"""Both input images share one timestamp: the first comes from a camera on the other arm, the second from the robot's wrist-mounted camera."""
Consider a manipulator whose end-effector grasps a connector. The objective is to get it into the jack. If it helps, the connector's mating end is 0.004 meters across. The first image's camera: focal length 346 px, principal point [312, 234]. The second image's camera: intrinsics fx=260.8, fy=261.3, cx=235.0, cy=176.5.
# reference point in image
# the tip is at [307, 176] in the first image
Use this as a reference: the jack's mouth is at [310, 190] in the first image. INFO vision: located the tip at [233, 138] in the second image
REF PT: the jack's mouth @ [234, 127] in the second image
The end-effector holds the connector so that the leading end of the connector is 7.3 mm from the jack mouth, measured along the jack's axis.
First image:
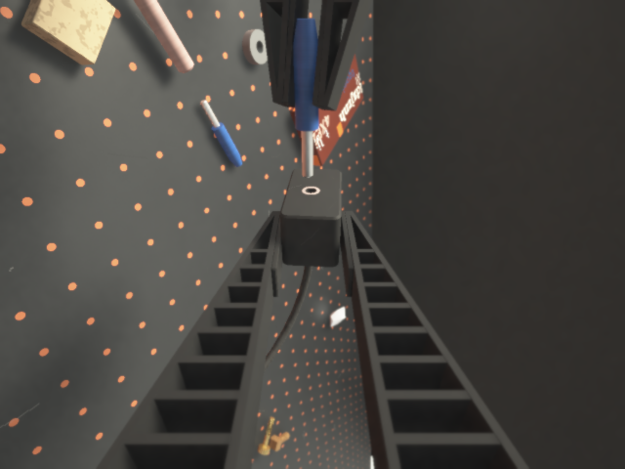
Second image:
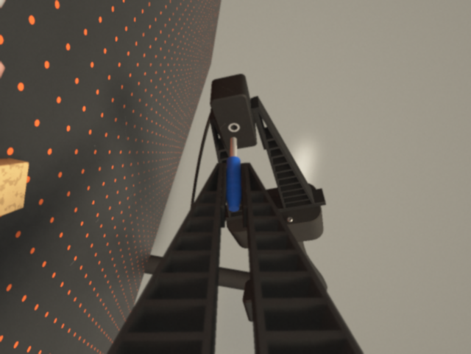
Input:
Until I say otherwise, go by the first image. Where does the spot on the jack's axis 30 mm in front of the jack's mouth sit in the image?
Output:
[310, 111]

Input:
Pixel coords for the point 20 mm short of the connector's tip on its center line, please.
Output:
[307, 121]

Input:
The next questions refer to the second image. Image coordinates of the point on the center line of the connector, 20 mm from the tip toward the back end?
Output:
[233, 163]

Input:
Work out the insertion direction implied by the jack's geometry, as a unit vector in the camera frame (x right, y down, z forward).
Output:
[-0.01, -0.79, 0.61]

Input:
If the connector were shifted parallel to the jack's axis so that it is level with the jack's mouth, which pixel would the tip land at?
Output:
[233, 130]

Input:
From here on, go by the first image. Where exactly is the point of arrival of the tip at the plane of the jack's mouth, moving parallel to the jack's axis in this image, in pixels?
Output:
[307, 193]

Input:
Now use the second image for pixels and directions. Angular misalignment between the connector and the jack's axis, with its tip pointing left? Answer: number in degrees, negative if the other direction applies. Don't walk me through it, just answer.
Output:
0

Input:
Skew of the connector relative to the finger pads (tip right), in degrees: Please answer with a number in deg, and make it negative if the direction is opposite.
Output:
0

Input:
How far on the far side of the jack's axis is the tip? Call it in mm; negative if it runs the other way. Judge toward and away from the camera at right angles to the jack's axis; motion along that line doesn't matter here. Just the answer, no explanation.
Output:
+2.8

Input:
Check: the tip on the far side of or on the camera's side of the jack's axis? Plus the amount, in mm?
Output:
Far side, 2.8 mm

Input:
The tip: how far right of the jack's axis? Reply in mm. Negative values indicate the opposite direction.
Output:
-0.4

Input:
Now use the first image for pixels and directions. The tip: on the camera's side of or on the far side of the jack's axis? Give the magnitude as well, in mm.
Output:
Camera's side, 2.5 mm

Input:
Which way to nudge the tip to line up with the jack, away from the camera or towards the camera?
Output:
Away
